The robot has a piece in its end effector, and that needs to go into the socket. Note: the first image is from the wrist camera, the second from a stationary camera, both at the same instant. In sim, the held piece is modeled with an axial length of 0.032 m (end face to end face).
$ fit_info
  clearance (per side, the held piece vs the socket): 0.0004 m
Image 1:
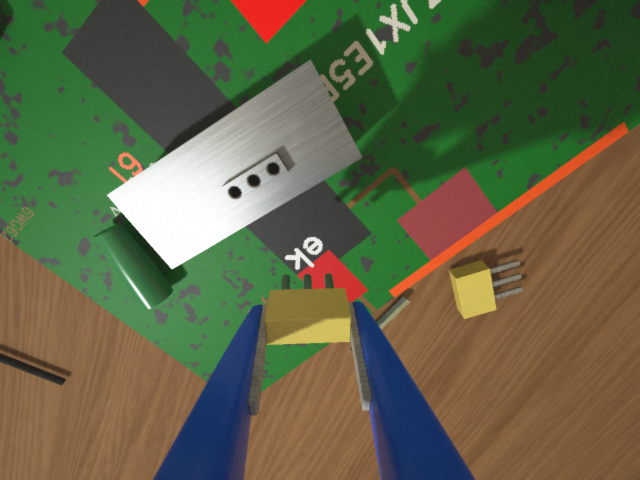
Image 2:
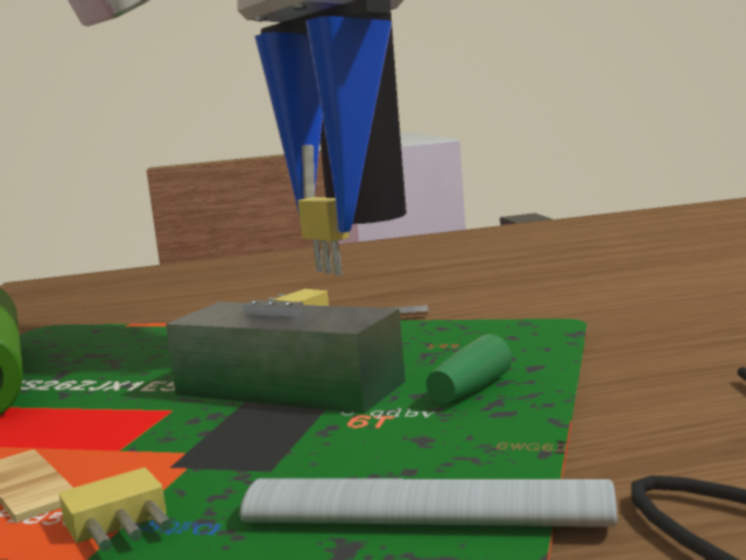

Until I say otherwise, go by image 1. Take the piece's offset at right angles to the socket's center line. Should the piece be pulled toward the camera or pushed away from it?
pulled
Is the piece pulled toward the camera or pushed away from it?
pushed
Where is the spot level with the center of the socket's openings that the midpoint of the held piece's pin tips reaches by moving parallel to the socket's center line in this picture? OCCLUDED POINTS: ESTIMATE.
(307, 273)
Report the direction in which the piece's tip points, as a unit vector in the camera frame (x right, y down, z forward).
[-0.05, -0.40, 0.91]
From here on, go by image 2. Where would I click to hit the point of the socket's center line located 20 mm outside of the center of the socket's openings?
(267, 253)
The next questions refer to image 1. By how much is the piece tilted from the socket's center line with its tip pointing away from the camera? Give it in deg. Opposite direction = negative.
0
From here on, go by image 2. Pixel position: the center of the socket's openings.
(272, 303)
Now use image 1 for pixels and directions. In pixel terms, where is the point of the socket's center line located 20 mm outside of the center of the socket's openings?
(242, 197)
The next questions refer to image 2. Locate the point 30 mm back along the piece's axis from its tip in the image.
(321, 203)
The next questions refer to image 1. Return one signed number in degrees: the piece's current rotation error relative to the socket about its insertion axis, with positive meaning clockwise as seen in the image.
30
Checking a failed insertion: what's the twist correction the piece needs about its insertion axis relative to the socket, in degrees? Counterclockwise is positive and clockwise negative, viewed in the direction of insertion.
30°
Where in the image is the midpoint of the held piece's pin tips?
(307, 277)
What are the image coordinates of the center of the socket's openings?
(253, 181)
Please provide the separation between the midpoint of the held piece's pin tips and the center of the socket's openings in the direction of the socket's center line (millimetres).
3.2 mm
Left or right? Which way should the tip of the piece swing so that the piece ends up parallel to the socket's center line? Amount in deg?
Right, 1°
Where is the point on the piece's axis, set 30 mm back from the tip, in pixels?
(308, 327)
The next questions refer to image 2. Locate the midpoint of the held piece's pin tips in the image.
(329, 273)
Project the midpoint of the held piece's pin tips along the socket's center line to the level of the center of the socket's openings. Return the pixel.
(329, 280)
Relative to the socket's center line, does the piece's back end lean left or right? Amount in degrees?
Left, 1°
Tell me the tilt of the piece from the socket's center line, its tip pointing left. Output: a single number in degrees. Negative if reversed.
-1
